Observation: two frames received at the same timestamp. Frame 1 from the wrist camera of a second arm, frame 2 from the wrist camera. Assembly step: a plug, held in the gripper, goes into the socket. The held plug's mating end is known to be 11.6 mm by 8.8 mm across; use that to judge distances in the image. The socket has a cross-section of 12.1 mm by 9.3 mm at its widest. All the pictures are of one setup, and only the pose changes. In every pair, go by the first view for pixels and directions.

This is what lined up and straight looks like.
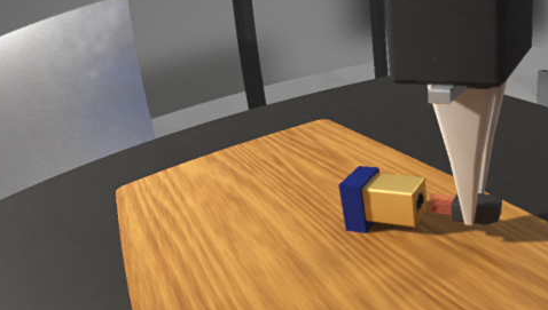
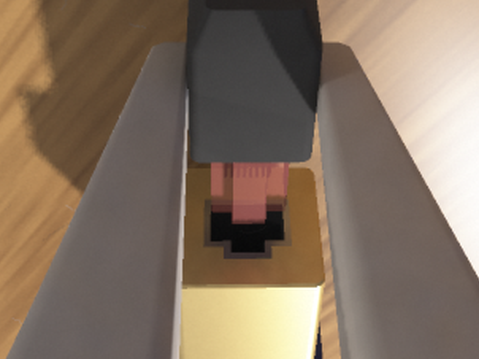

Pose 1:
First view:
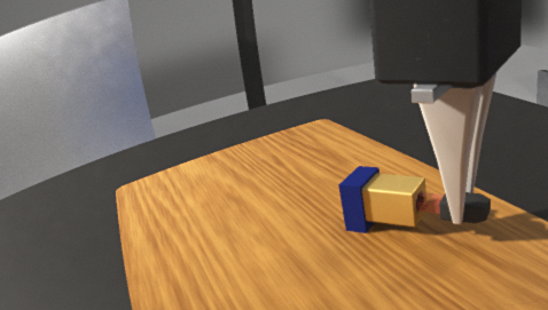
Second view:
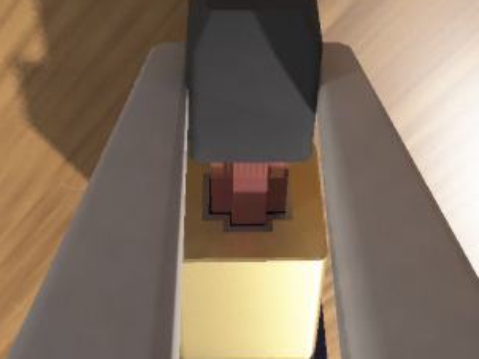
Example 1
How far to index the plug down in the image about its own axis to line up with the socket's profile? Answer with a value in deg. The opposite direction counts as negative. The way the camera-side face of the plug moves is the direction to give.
0
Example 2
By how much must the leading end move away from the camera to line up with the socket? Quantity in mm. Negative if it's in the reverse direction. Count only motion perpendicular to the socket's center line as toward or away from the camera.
0
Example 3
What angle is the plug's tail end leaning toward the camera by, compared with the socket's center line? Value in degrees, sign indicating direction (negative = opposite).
0
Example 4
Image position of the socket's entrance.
x=420, y=201
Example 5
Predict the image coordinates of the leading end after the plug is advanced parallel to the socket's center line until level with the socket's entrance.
x=420, y=202

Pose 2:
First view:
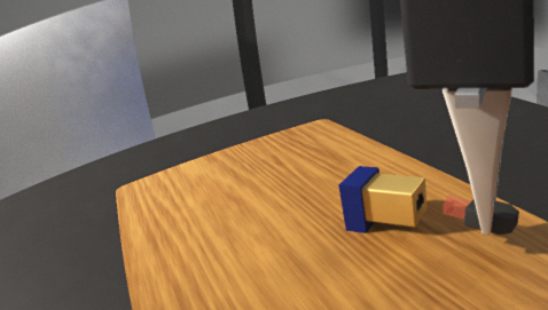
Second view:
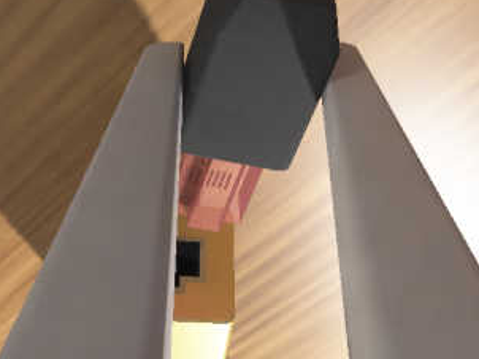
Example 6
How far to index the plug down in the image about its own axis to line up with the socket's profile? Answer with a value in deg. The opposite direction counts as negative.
0
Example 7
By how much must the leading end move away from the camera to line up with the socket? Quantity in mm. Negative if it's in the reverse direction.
6
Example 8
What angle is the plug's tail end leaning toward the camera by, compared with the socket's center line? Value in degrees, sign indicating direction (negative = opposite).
7
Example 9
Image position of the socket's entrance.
x=420, y=201
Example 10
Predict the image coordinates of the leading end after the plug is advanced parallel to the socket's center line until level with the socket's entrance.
x=417, y=201

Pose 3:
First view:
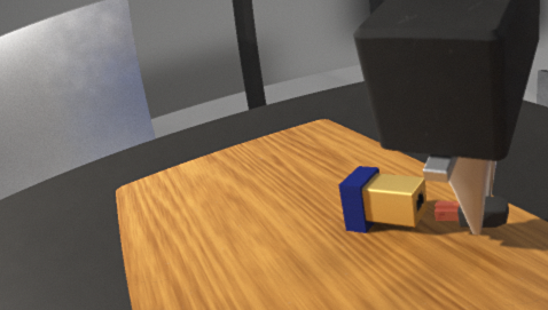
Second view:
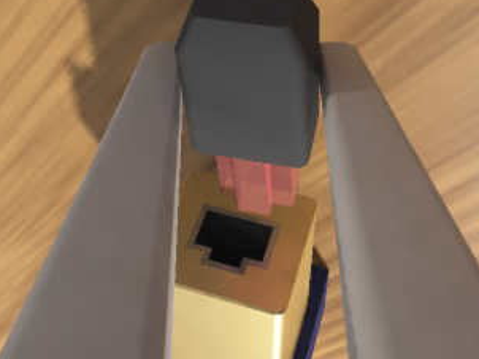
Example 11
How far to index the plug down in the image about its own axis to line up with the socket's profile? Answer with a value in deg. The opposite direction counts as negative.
-4
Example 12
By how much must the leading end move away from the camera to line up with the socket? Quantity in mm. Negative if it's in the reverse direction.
2
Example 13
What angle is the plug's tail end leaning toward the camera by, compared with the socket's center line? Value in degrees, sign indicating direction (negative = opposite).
1
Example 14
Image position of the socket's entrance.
x=420, y=201
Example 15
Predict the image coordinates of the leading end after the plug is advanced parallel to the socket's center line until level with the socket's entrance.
x=418, y=208

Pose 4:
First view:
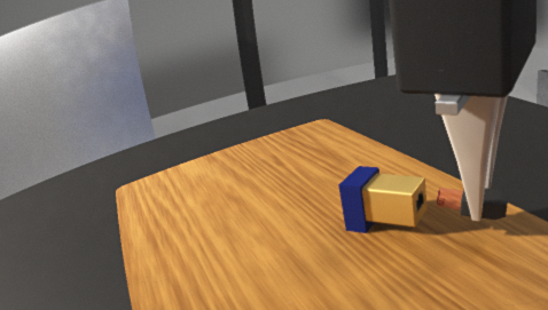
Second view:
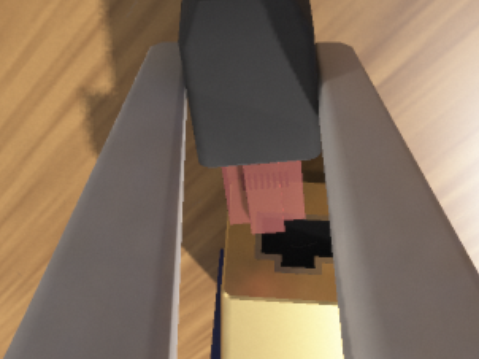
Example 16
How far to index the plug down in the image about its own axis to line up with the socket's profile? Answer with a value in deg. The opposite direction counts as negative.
-4
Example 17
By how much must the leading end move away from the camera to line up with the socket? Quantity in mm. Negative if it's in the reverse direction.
-4
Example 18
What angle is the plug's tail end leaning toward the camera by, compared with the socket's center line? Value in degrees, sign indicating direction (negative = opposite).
-8
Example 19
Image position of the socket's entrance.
x=420, y=201
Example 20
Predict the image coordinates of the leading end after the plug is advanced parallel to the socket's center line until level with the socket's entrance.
x=422, y=195

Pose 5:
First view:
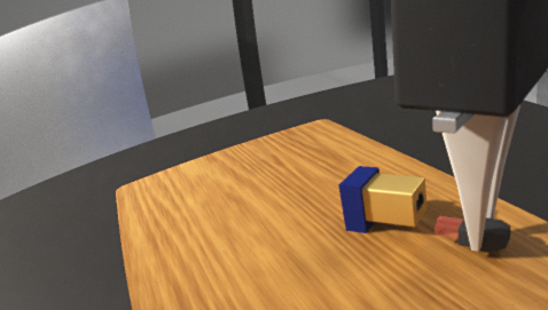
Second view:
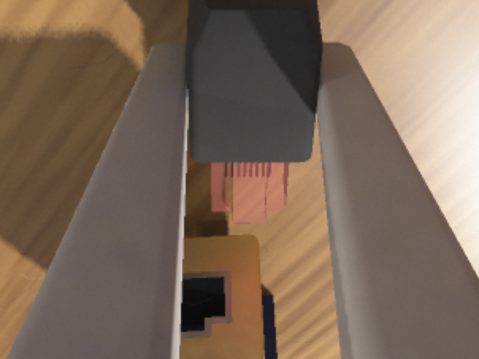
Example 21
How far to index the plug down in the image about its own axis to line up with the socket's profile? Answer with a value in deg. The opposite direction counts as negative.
1
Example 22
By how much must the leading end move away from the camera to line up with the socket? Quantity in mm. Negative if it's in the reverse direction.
5
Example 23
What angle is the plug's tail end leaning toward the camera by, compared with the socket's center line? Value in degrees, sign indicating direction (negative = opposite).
2
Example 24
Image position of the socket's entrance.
x=420, y=201
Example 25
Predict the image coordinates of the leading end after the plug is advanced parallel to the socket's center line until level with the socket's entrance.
x=415, y=222
